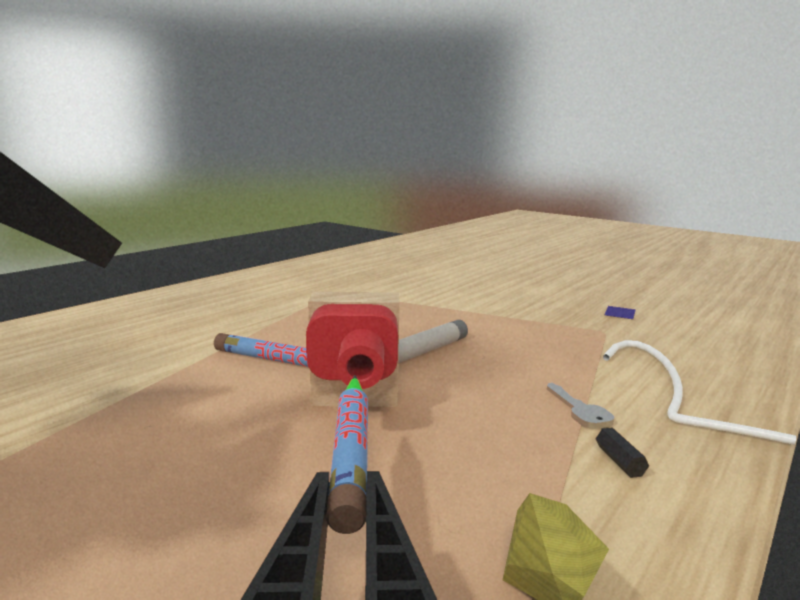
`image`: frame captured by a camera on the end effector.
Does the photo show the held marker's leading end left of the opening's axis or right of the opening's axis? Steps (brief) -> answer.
Leading end at (355, 376), opening at (360, 367)
Gap along the axis ≈ 10.4 mm
Pushed straight in, it lands at (356, 367)
Its miss has a component of 4.2 px left
Scale that way ≈ 2.06 px/mm
Offset = 4.2 / 2.06 = 2.0 mm
Answer: left

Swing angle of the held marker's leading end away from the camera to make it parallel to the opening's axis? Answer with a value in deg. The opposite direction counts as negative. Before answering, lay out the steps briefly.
Leading end at (355, 376)
50 mm back along its center line: (351, 432)
If it were straight, that would be at (348, 430)
The difference has a component of 2.0 px away from the camera
At about 2.3 px/mm, that's 2.0 / 2.3 = 0.9 mm
Its back end leans asin(0.9 / 50) = 1° that way, so its leading end points towards the camera
Answer: 1

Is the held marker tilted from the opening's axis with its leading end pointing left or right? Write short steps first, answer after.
Leading end at (355, 376)
50 mm back along its center line: (351, 432)
If it were straight, that would be at (348, 430)
The difference has a component of 3.7 px right
At about 2.58 px/mm, that's 3.7 / 2.58 = 1.4 mm
Its back end leans asin(1.4 / 50) = 2° that way, so its leading end points left
Answer: left
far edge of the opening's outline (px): (358, 380)
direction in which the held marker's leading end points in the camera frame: [-0.05, -0.31, 0.95]
